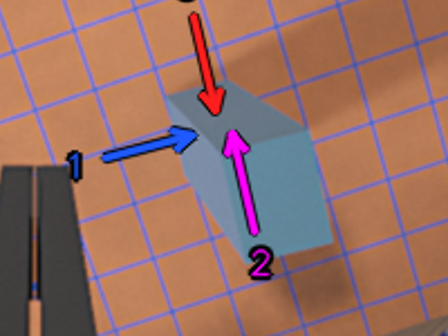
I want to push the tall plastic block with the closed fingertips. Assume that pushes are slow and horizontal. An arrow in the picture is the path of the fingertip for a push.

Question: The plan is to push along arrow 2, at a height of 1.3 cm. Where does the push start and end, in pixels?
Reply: From (254, 231) to (232, 134)

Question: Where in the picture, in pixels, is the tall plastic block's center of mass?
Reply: (235, 156)

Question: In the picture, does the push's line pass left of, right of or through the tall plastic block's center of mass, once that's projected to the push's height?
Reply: Right of it

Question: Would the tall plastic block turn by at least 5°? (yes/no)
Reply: yes
